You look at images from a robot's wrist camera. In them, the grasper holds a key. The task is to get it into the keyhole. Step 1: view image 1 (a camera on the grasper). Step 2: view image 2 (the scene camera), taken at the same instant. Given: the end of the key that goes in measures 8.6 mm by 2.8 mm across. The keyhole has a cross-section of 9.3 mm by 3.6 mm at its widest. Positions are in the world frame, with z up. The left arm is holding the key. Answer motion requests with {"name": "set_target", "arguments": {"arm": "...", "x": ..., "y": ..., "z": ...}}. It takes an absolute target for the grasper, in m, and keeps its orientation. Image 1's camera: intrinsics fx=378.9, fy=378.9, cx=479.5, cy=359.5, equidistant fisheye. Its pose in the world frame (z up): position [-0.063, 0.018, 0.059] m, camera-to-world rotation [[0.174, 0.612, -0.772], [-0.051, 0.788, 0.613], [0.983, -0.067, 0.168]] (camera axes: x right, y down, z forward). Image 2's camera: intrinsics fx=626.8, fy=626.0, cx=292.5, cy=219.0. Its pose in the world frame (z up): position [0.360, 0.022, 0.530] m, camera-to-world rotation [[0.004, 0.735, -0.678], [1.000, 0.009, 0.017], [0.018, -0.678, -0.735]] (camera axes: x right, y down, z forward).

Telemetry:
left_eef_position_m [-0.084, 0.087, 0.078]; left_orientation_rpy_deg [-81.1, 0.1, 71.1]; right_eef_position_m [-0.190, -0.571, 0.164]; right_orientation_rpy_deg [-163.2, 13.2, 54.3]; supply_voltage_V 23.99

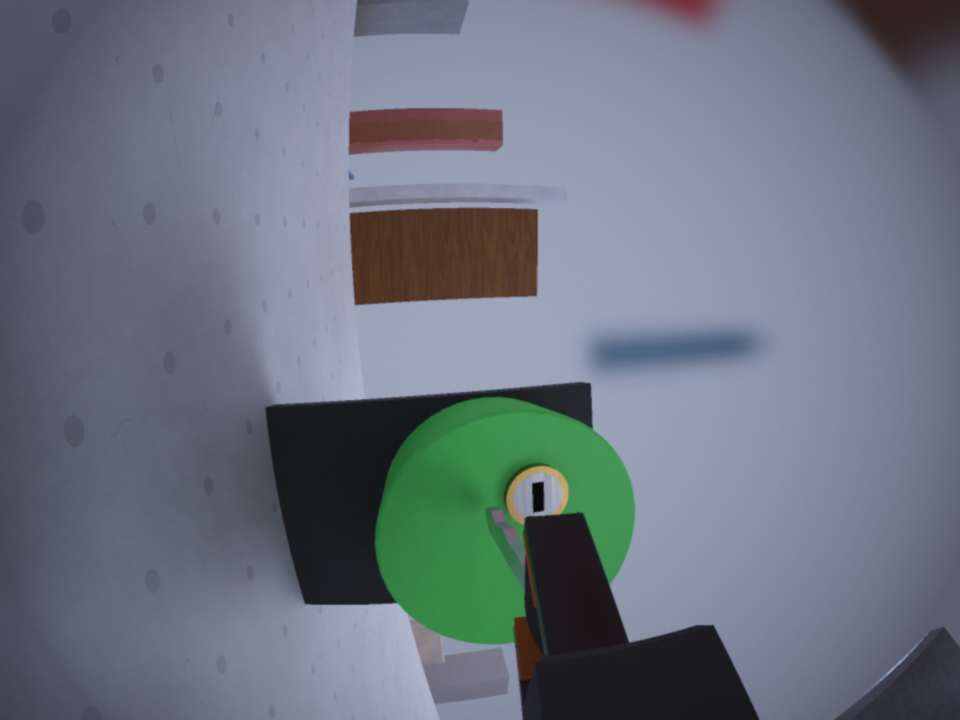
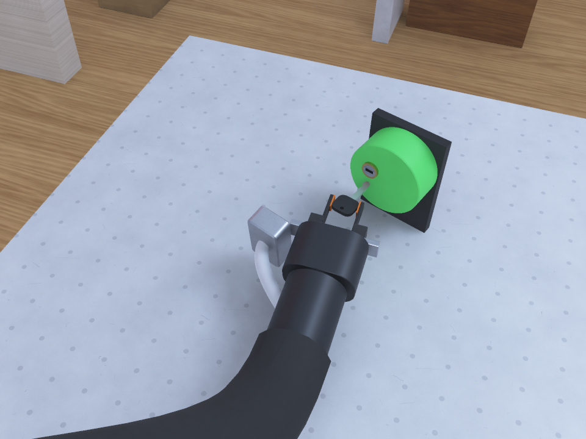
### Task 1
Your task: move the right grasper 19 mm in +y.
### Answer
{"name": "set_target", "arguments": {"arm": "right", "x": -0.190, "y": -0.552, "z": 0.164}}
